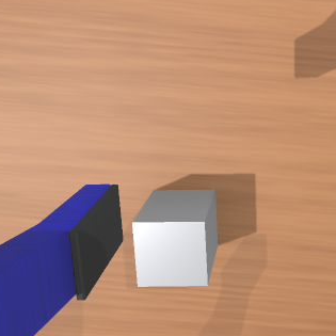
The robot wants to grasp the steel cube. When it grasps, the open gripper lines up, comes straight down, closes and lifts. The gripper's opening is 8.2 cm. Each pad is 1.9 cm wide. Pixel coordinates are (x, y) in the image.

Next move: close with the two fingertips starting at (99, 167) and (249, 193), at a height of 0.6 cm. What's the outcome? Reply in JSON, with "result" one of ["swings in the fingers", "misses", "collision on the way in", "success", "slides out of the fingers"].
{"result": "slides out of the fingers"}
